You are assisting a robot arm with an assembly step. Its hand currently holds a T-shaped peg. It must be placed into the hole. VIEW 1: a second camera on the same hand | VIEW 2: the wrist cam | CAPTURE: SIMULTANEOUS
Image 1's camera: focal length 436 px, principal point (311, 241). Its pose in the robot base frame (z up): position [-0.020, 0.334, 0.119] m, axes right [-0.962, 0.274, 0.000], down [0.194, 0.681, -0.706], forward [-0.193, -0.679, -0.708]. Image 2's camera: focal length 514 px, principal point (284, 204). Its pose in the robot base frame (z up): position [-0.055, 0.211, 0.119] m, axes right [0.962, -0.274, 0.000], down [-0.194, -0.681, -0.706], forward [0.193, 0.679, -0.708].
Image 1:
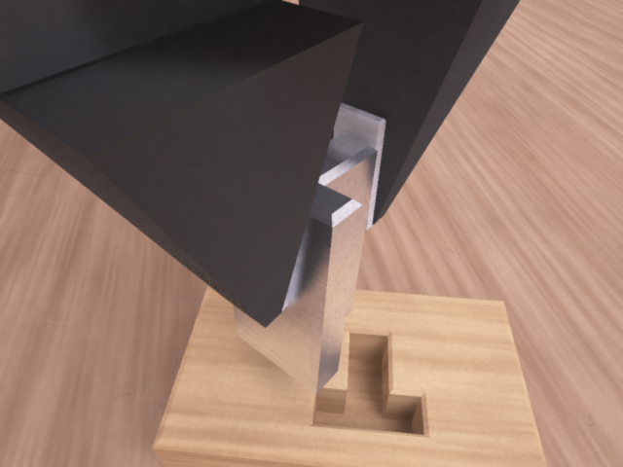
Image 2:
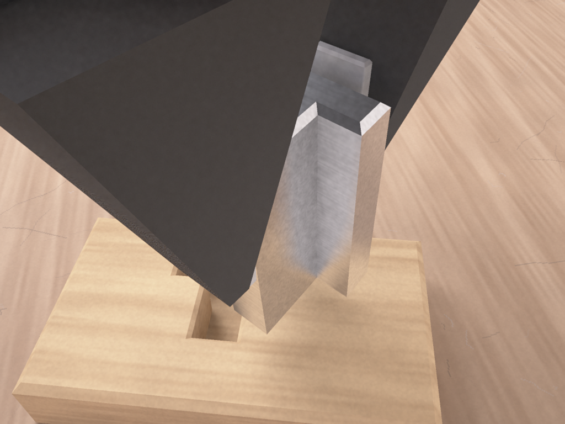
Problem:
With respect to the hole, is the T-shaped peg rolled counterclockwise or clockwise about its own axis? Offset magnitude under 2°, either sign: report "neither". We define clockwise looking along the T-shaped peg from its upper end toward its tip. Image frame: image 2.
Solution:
clockwise
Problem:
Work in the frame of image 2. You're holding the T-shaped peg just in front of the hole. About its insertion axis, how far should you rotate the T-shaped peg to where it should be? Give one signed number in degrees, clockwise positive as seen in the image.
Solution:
-34°
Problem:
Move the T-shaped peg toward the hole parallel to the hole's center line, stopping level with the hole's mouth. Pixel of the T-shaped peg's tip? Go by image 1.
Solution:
(308, 355)
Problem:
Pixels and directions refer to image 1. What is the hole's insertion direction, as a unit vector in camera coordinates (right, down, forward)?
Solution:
[0.00, 0.71, 0.71]
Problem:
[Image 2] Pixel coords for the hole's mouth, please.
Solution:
(224, 289)
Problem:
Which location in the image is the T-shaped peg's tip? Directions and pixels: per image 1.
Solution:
(308, 333)
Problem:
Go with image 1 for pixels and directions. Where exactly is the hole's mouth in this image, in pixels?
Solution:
(368, 376)
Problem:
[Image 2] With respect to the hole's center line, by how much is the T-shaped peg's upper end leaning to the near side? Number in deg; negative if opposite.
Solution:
5
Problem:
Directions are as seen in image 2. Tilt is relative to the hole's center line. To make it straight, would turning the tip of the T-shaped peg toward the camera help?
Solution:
Yes
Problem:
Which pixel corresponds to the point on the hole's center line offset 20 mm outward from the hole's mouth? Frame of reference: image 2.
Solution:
(216, 234)
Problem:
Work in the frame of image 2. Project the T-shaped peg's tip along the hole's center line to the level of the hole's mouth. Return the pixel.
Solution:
(287, 310)
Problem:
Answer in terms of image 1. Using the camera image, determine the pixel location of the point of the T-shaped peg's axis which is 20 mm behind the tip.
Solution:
(311, 275)
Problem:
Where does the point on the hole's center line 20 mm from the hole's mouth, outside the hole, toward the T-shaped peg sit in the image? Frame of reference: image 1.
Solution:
(376, 332)
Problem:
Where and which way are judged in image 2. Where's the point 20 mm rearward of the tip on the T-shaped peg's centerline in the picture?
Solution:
(283, 228)
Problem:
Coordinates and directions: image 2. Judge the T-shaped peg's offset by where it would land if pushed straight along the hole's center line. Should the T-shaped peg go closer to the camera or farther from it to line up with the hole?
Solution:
Farther
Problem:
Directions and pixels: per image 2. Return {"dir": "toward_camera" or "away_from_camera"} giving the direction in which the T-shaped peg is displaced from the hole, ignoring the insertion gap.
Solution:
{"dir": "toward_camera"}
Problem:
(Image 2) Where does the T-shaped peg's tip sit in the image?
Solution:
(288, 283)
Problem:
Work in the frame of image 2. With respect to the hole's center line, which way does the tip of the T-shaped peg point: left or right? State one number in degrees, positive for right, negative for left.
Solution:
3
